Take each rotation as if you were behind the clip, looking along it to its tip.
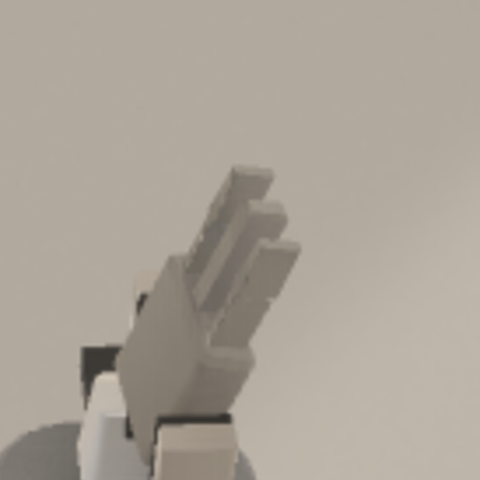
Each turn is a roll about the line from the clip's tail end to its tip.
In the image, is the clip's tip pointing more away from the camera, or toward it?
Toward
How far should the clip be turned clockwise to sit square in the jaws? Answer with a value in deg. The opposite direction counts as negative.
-8
